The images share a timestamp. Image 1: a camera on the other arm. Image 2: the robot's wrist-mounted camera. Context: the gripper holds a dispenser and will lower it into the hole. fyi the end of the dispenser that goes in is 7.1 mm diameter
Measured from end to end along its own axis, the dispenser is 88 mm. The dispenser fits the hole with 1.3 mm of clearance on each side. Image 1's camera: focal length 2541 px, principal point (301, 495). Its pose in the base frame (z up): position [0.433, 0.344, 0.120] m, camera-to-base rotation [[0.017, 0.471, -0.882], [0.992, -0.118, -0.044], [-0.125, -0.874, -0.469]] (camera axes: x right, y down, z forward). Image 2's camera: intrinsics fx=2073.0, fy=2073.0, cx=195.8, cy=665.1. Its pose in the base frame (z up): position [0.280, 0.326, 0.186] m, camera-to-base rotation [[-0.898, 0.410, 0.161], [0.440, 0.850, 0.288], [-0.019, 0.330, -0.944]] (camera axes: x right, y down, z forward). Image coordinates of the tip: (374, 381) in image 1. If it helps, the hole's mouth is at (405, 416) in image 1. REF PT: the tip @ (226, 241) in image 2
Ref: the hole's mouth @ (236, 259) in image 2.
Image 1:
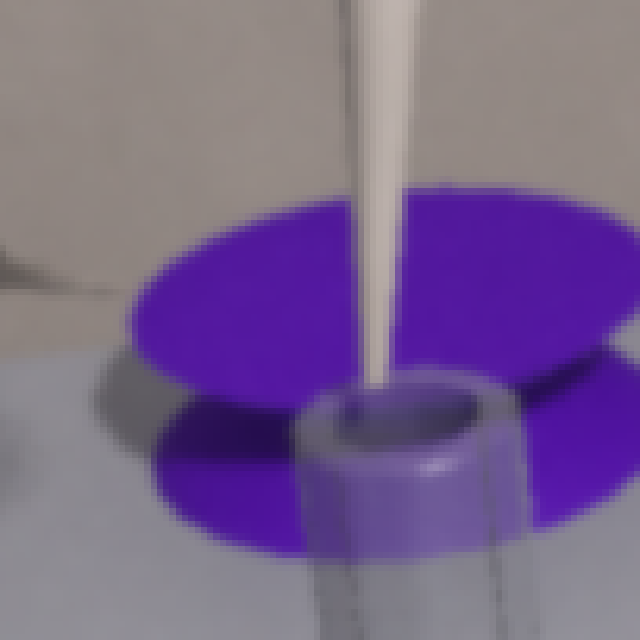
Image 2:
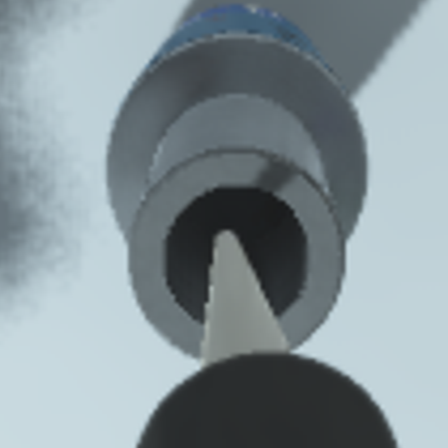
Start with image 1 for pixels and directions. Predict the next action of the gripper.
Tilt the dispenser's rear end 7° to the left, pivoting on its tip. Move the dispenser 1.7 mm to the right. Then push it straight in.
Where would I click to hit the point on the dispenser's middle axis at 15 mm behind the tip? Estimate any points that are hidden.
(377, 155)
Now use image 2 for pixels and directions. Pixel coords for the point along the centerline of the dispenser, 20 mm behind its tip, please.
(241, 331)
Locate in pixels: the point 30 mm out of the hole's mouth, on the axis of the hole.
(236, 342)
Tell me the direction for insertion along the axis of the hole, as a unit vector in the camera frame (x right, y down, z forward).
[0.02, -0.33, 0.94]
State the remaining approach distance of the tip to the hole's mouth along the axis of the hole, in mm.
2.7 mm
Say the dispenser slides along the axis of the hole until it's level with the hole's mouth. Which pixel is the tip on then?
(226, 236)
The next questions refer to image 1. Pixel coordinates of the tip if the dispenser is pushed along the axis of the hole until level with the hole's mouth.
(379, 418)
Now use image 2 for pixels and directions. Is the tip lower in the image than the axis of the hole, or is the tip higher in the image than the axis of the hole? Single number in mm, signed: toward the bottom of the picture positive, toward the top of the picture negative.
-1.5
